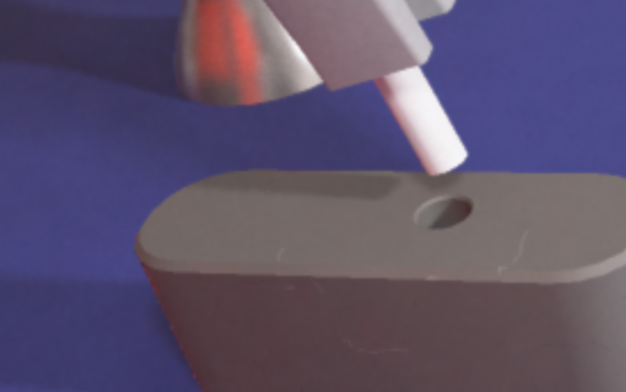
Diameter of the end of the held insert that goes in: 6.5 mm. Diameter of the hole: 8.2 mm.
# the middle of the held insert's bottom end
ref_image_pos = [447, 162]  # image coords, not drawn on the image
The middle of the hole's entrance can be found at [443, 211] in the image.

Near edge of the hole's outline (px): [447, 226]
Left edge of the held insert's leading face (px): [427, 172]
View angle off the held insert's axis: 71°
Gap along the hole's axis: 5.3 mm
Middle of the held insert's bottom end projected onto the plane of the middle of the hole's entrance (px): [455, 192]
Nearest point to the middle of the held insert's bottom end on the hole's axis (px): [435, 182]
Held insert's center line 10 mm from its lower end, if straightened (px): [430, 104]

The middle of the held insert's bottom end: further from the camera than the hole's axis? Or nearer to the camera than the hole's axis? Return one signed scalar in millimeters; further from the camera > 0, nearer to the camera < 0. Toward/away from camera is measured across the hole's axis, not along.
+4.6

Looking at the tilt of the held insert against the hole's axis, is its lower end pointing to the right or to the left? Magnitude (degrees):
Right, 13°

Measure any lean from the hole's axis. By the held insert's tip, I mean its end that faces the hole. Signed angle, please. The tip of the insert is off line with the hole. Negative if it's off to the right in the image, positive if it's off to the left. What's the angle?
-13°

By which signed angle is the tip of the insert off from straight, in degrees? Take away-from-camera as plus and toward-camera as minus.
-11°

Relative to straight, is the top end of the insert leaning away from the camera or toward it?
It leans 11 degrees away from the camera.

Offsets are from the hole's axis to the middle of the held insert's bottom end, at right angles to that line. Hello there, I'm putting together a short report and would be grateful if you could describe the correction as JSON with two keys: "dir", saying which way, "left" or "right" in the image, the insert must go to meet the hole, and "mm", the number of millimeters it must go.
{"dir": "left", "mm": 2.5}

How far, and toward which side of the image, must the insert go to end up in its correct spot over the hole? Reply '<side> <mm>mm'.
left 2.5mm
